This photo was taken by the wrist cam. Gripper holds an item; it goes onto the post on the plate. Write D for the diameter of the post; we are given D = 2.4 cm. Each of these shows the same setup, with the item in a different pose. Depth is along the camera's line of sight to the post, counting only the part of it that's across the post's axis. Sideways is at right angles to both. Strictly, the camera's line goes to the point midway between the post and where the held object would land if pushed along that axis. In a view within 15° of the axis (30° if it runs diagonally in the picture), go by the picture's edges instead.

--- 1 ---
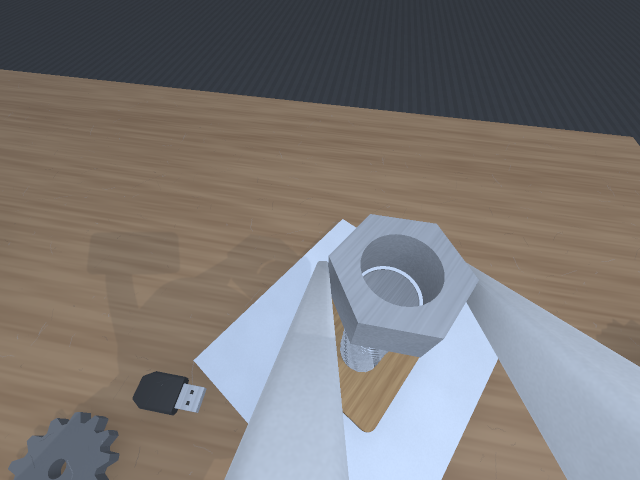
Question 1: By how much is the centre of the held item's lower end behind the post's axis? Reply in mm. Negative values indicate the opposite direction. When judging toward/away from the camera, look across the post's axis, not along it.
0

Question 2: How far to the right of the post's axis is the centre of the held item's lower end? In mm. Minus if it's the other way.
0

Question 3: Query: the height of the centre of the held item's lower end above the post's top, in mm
0 mm

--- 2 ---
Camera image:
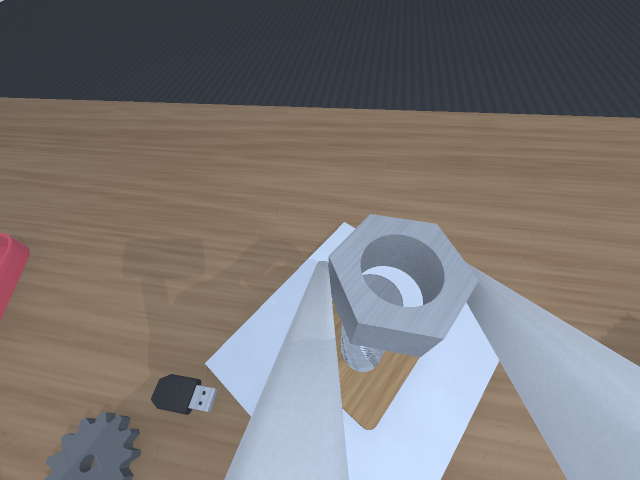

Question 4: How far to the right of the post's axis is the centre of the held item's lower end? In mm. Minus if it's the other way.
5

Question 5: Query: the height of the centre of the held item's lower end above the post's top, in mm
5 mm

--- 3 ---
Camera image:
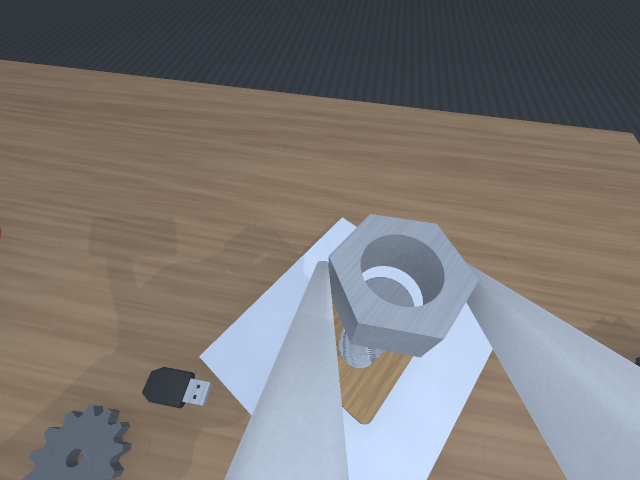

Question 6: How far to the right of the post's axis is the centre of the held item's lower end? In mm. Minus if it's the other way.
0

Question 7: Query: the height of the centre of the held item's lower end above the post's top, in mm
7 mm

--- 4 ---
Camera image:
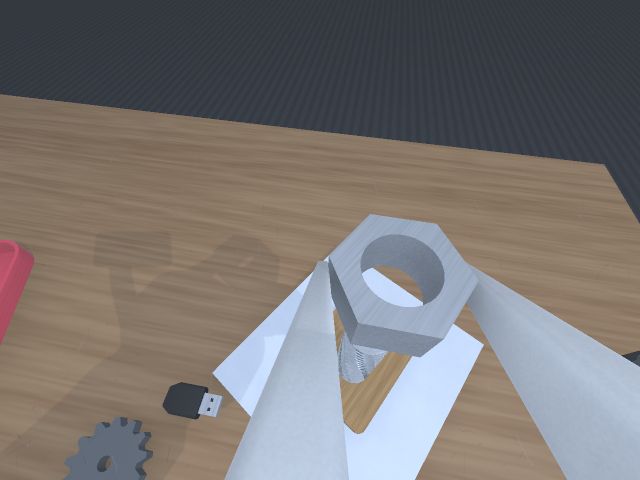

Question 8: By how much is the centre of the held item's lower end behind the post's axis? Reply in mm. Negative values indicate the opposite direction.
0

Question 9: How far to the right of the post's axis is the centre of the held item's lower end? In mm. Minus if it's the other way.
0

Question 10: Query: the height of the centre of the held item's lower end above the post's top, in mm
37 mm
